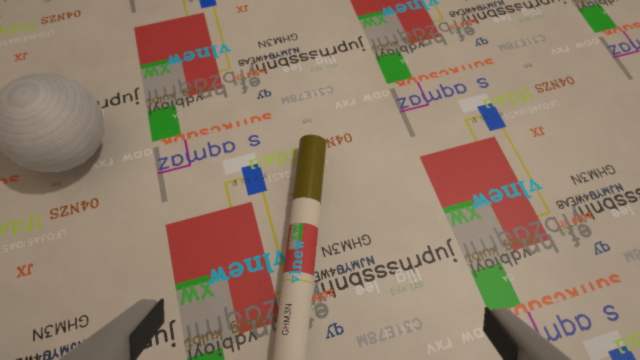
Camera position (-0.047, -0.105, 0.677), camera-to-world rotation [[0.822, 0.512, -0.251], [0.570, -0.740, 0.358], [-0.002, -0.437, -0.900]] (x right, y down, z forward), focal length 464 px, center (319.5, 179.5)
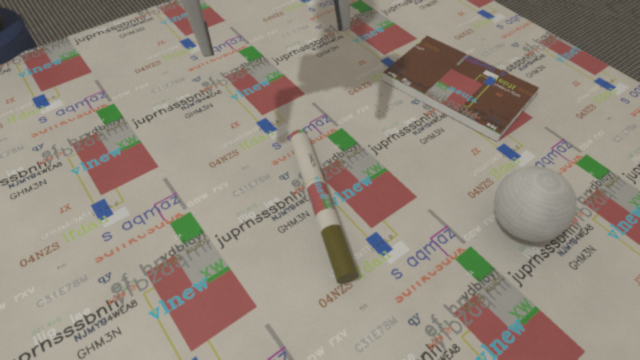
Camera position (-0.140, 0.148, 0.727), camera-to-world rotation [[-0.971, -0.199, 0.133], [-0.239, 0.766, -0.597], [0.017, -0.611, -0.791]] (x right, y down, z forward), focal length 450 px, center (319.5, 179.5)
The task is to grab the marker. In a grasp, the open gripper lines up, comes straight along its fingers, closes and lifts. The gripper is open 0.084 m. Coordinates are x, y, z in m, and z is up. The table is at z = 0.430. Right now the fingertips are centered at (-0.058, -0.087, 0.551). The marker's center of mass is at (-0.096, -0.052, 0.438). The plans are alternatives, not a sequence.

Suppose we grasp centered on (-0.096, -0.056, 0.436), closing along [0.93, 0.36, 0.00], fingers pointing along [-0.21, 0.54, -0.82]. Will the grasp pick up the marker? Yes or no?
Yes

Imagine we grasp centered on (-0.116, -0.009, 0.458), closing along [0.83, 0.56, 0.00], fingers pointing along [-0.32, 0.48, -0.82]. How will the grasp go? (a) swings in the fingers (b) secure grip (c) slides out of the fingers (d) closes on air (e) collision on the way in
d

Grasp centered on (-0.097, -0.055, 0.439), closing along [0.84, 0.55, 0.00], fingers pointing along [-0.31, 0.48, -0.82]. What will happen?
It's held firmly, and lifts cleanly.

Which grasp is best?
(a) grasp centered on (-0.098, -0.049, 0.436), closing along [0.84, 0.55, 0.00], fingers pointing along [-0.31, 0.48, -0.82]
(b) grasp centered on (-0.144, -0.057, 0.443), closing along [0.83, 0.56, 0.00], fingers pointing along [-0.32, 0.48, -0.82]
(a)

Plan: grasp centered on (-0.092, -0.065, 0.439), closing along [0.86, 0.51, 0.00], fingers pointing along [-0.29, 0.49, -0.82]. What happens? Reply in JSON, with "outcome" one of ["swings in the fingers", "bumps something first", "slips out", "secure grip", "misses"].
{"outcome": "secure grip"}

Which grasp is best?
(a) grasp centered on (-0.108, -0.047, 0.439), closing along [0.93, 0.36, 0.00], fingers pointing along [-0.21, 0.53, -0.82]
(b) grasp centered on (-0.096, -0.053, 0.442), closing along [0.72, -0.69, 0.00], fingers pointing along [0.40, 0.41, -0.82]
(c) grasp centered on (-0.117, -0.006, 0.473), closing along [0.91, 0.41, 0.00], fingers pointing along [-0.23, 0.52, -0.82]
(a)

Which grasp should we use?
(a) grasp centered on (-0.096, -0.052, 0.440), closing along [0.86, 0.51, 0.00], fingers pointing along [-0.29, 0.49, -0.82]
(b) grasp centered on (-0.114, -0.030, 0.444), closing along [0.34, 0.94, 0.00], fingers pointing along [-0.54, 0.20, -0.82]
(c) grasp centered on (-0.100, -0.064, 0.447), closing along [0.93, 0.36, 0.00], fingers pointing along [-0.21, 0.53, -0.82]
(a)
